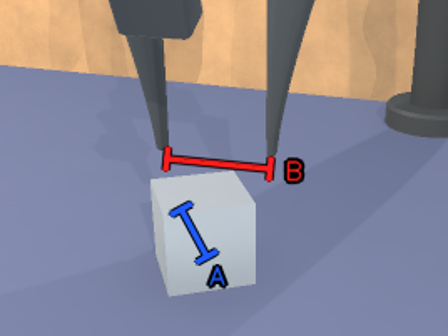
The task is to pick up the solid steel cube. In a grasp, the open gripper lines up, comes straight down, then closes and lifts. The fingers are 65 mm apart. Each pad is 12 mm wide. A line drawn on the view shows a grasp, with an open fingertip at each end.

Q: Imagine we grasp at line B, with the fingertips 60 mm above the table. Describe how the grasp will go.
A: The fingers miss it, and close on air.
